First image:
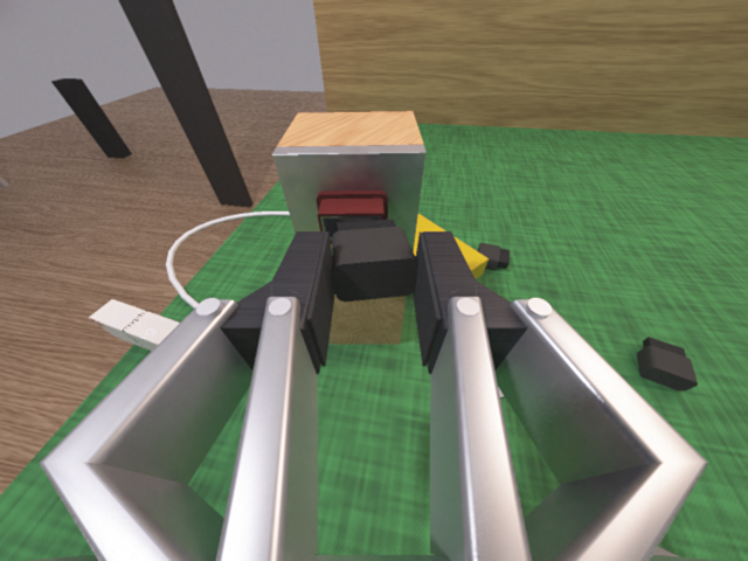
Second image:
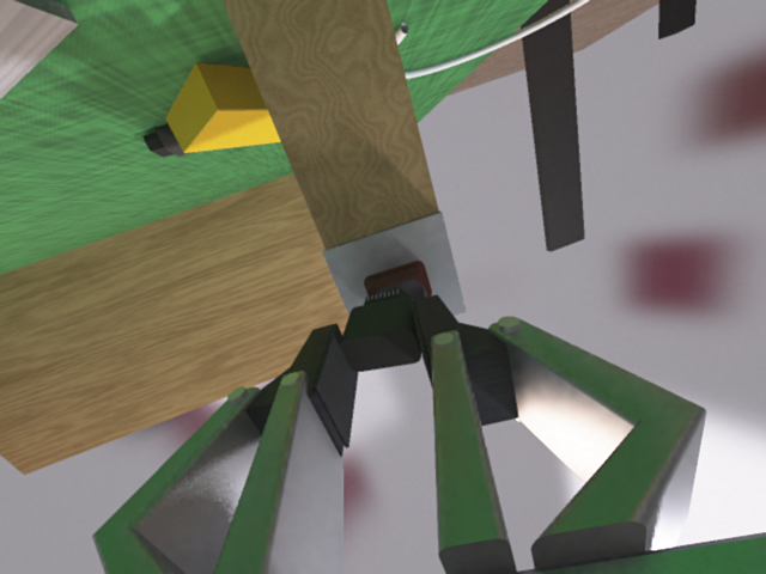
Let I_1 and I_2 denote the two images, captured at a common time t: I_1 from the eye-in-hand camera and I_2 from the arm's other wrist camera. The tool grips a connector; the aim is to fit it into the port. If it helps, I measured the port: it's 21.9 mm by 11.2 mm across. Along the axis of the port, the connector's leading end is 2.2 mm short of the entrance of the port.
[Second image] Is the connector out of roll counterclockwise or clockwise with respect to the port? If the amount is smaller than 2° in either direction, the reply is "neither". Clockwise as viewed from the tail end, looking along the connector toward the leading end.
neither

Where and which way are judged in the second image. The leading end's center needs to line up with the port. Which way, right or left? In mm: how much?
right, 6 mm

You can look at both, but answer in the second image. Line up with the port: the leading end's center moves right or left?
right

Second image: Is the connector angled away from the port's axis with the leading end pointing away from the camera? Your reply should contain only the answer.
no

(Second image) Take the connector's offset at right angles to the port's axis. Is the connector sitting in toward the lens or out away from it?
out

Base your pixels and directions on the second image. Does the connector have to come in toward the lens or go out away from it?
in

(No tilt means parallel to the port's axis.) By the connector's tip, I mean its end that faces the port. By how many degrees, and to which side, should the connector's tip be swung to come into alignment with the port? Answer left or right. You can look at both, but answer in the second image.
6 degrees, left

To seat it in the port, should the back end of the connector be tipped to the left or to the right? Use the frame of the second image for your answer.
right
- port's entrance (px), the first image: (351,229)
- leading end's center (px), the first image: (365,233)
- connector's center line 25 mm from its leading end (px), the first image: (374,271)
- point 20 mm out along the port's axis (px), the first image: (348,264)
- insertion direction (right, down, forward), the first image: [0.00, -0.74, 0.67]
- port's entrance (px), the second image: (399,297)
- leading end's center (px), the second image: (387,302)
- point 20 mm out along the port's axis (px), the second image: (402,318)
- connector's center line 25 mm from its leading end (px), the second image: (381,342)
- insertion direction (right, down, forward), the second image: [0.01, -0.36, 0.93]
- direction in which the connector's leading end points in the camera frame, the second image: [0.09, -0.51, 0.86]
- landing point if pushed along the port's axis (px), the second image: (387,300)
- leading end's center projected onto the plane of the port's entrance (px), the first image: (366,229)

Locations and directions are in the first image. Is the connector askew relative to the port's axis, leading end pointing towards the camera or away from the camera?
away

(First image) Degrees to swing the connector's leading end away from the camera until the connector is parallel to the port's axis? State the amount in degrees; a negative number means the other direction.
-8
